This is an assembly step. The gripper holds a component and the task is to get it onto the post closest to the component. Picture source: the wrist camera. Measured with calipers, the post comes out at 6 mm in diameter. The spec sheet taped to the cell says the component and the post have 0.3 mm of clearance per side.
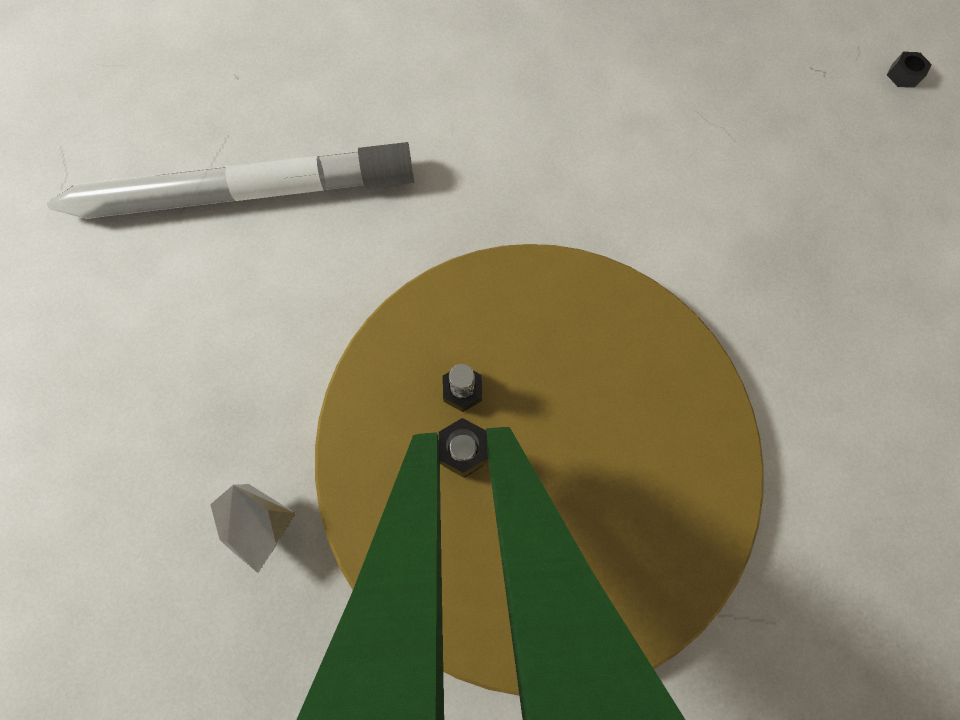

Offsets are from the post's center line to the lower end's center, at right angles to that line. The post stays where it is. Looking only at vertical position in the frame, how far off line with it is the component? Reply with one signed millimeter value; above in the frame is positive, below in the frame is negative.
-1.8 mm

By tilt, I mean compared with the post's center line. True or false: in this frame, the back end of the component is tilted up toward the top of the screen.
True

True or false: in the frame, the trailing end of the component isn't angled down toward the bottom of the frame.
True

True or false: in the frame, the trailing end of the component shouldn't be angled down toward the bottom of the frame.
False
